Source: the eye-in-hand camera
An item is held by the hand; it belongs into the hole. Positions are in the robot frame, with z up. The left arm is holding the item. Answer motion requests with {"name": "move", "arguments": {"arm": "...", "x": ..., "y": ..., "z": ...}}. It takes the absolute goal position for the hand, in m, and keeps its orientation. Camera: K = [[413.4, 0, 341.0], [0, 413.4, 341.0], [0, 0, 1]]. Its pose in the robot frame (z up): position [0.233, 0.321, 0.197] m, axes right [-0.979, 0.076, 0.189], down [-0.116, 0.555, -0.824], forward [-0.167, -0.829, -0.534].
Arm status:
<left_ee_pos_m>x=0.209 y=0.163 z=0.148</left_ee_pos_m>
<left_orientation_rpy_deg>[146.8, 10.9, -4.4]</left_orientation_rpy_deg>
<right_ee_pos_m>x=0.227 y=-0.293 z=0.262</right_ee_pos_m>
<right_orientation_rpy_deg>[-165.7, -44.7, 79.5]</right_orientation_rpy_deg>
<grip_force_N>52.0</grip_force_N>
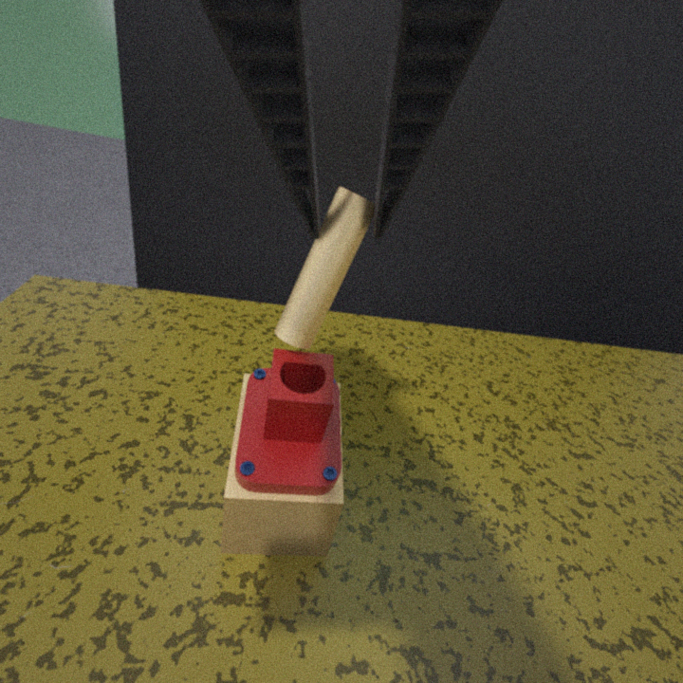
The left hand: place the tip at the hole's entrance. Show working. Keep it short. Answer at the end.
Now at x=0.209 y=0.163 z=0.148
Move by x=-0.005 y=0.014 z=-0.008
x: 0.209 - 0.005 = 0.204
y: 0.163 + 0.014 = 0.177
z: 0.148 - 0.008 = 0.140
=> {"name": "move", "arguments": {"arm": "left", "x": 0.204, "y": 0.177, "z": 0.140}}

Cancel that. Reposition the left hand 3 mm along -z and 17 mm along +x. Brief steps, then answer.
Now at x=0.209 y=0.163 z=0.148
Move by x=0.017 y=0.000 z=-0.003
x: 0.209 + 0.017 = 0.226
y: 0.163 + 0.000 = 0.163
z: 0.148 - 0.003 = 0.145
=> {"name": "move", "arguments": {"arm": "left", "x": 0.226, "y": 0.163, "z": 0.145}}
